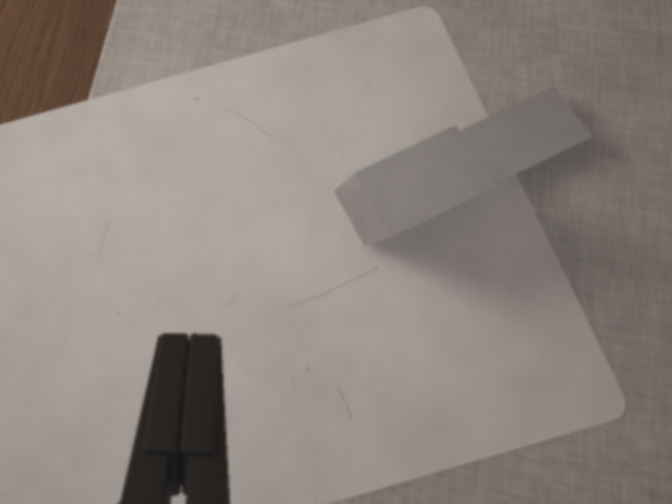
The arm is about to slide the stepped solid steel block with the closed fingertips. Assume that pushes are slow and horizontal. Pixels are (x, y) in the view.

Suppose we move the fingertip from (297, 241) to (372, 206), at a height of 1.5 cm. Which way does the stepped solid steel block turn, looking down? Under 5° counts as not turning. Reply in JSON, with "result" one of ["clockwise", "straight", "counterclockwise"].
{"result": "straight"}
